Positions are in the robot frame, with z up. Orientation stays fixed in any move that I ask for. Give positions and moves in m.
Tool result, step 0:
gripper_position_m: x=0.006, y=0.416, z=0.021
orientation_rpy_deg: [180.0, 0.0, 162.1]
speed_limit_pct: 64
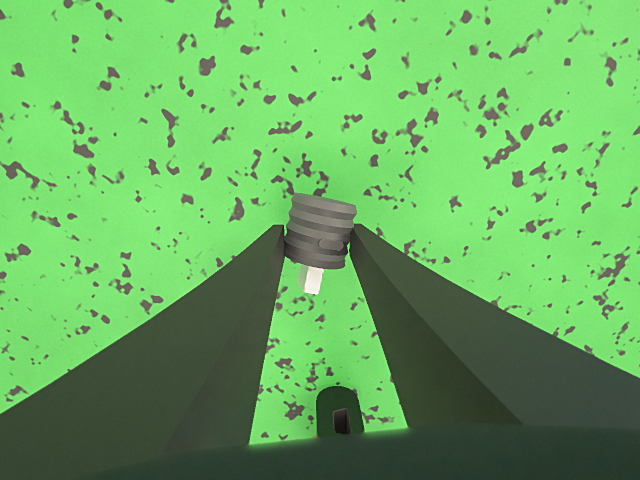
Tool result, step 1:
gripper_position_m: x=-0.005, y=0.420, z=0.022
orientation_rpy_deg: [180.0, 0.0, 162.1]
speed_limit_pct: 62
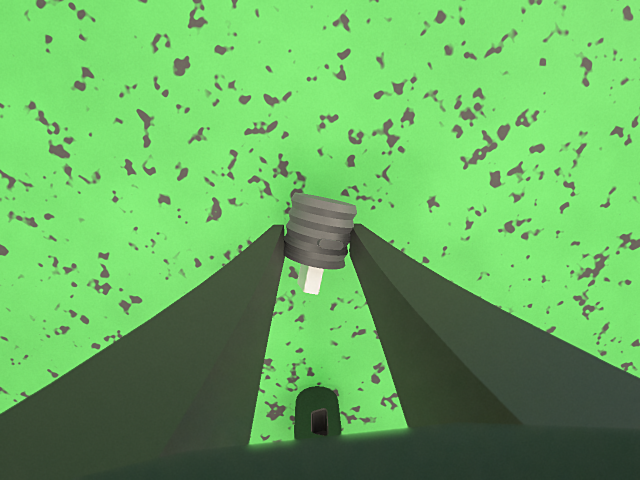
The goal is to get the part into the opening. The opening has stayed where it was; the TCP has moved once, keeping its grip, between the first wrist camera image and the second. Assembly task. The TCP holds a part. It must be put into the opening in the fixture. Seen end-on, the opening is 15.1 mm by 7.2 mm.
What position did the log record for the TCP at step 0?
x=0.006, y=0.416, z=0.021
